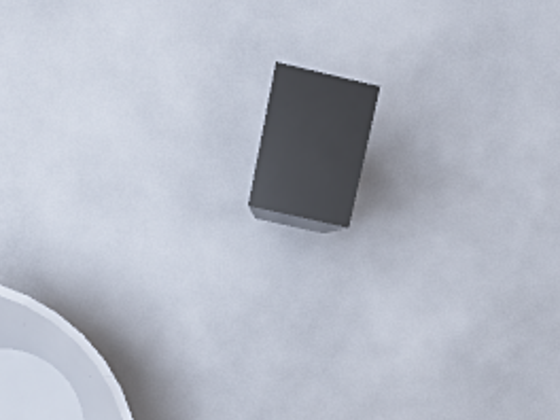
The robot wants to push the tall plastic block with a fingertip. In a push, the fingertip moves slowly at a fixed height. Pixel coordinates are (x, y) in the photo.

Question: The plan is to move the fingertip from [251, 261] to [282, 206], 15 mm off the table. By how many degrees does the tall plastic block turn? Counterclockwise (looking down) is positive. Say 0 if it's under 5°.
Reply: 0
